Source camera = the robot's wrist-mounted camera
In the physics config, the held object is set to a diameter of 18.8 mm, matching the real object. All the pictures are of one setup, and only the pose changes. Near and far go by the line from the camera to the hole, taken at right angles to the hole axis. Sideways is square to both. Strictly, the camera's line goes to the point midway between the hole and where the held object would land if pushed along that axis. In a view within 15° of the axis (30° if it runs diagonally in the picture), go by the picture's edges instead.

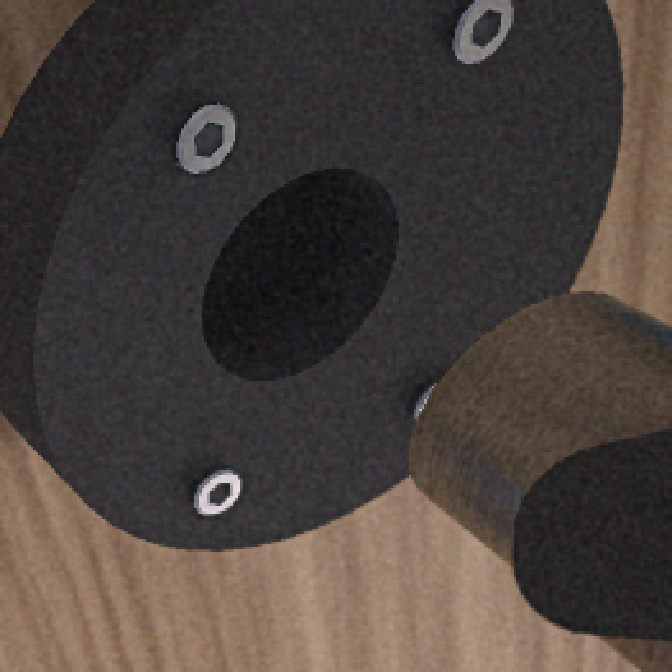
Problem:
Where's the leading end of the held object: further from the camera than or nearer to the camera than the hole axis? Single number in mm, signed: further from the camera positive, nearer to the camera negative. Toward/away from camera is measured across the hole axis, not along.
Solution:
+5
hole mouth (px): x=299, y=280
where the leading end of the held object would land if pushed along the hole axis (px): x=335, y=304
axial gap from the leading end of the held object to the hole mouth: 23 mm

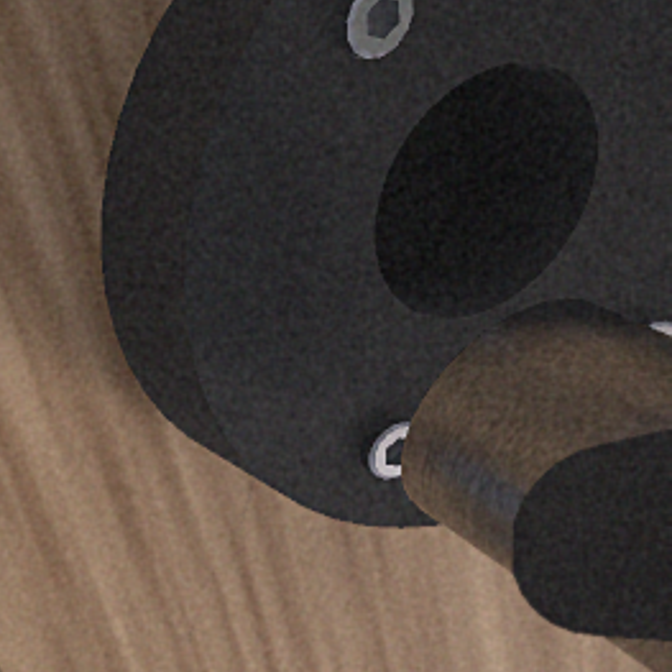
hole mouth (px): x=486, y=196
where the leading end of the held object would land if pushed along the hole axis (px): x=407, y=375
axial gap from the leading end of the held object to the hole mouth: 12 mm

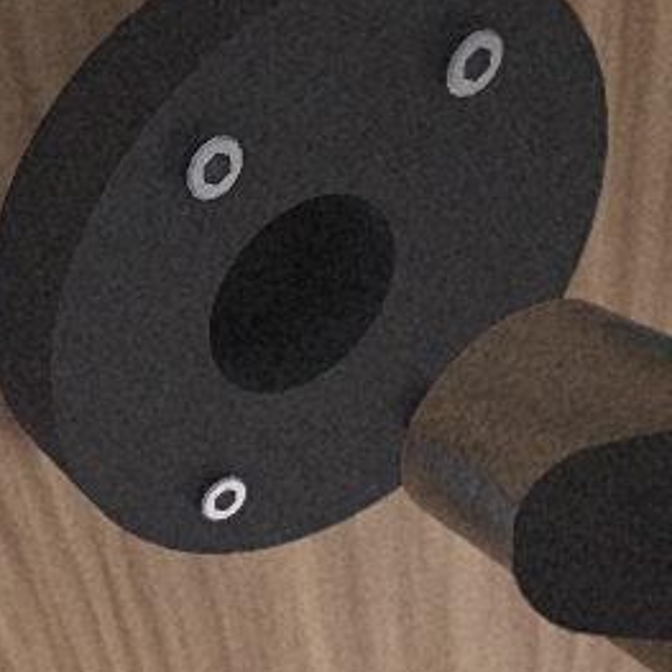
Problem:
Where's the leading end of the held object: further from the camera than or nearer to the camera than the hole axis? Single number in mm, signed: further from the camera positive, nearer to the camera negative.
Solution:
0
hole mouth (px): x=302, y=298
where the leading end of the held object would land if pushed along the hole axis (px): x=302, y=298
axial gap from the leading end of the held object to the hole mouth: 27 mm

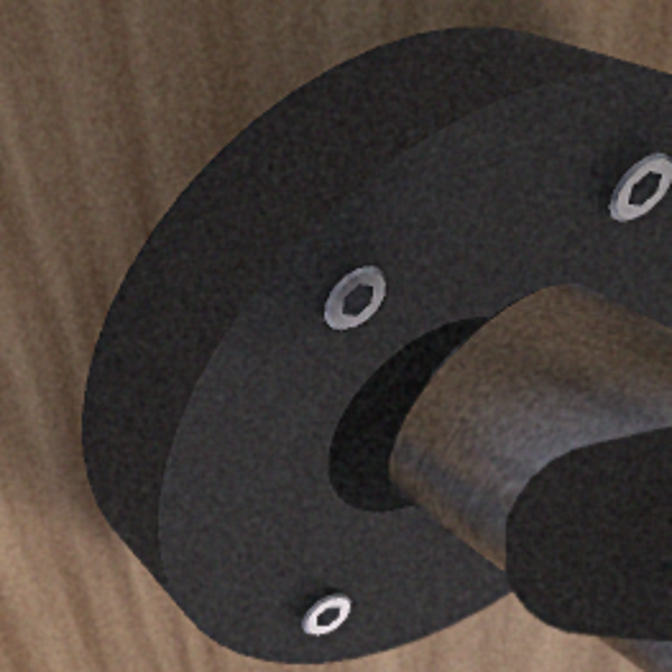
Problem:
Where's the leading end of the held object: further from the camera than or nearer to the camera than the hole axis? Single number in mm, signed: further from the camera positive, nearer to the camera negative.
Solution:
-12
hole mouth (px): x=428, y=420
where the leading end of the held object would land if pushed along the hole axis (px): x=390, y=333
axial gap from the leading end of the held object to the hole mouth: 12 mm

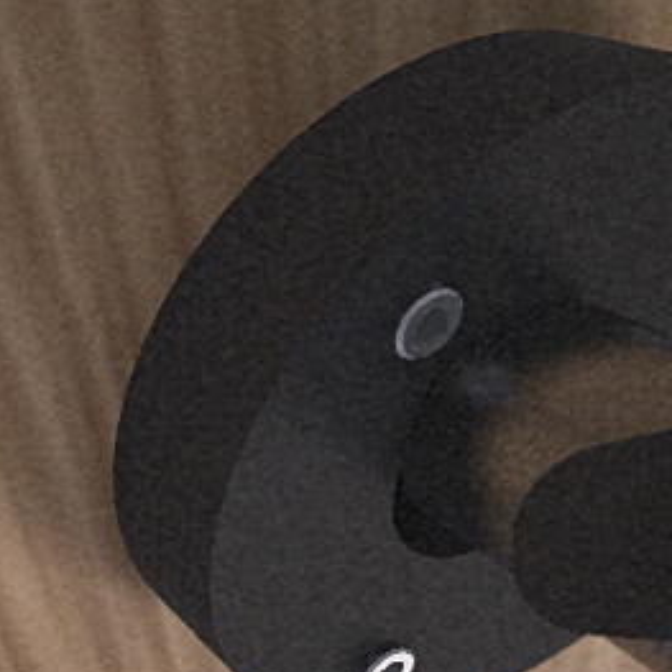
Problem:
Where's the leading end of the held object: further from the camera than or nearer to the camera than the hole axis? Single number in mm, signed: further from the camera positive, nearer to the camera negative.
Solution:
-4
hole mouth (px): x=500, y=456
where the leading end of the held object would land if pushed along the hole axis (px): x=498, y=408
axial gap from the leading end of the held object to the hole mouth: 1 mm

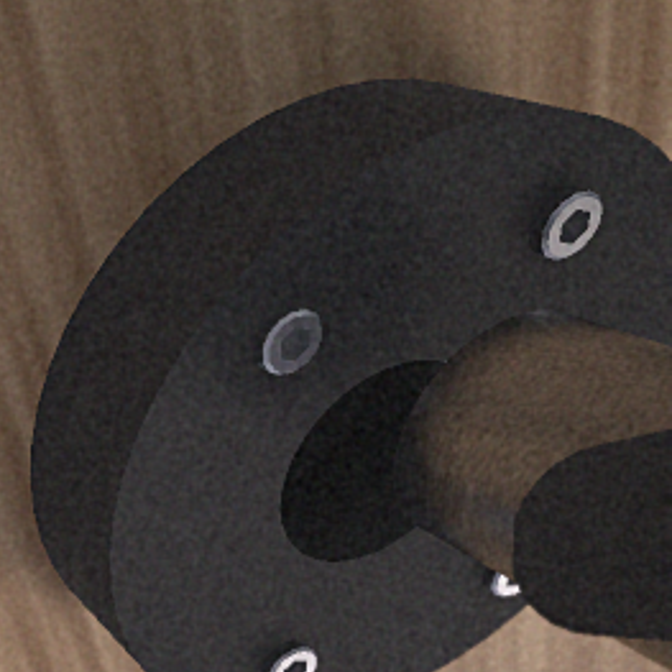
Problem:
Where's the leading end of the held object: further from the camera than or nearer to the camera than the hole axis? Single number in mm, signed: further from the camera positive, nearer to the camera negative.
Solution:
-3
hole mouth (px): x=379, y=466
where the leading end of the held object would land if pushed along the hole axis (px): x=416, y=387
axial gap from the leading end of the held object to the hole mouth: 8 mm

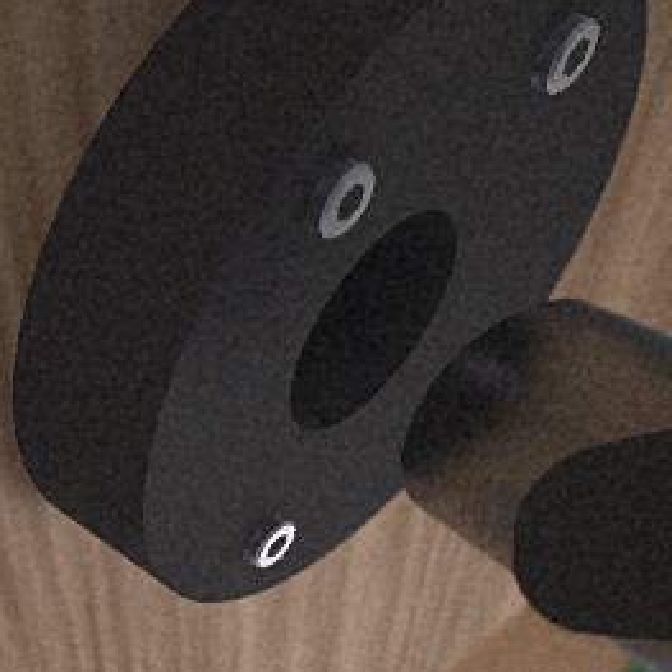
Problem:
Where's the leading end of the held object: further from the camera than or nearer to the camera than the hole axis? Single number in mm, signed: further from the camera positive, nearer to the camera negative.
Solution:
0
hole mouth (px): x=373, y=326
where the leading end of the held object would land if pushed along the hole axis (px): x=363, y=345
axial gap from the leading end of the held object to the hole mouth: 13 mm

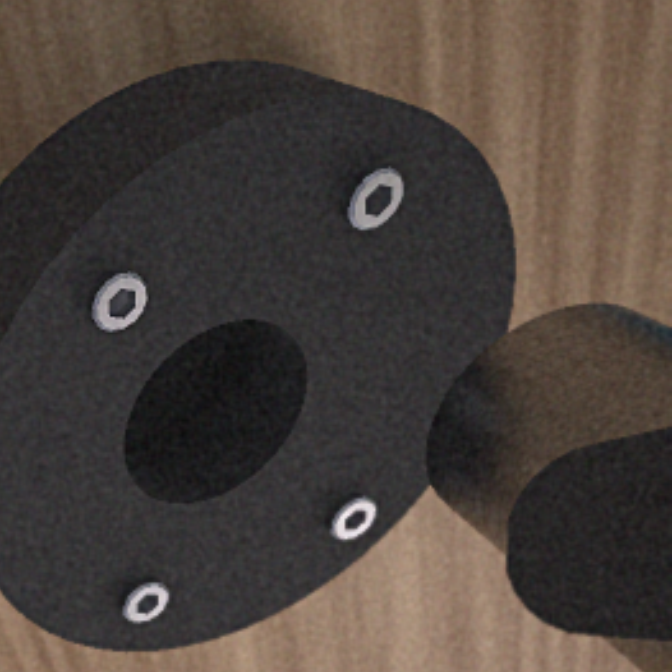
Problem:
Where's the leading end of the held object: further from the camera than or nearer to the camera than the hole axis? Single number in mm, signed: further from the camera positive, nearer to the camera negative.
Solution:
+6
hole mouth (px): x=215, y=416
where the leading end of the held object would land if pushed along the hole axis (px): x=355, y=313
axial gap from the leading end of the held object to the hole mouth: 23 mm
